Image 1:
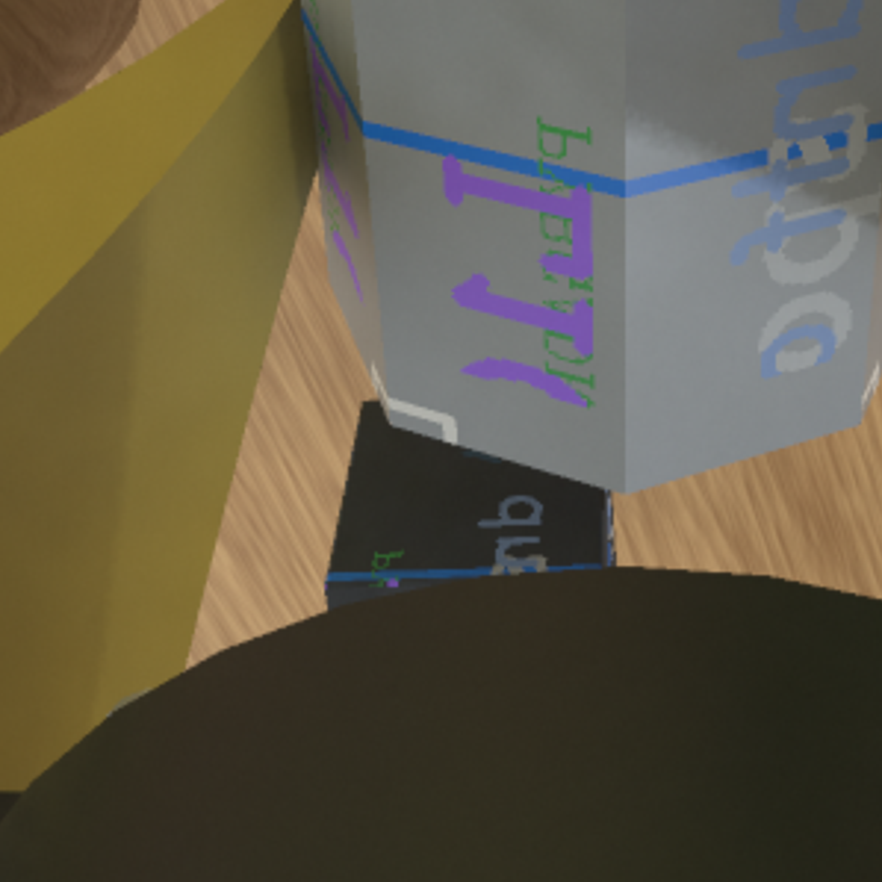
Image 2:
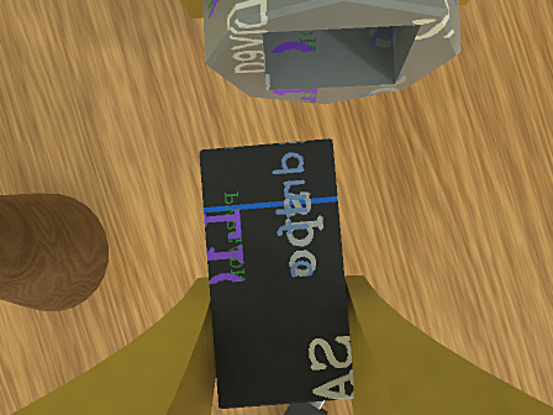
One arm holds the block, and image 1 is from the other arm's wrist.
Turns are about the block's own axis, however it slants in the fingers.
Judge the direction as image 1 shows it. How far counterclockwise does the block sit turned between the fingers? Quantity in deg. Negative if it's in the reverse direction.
0
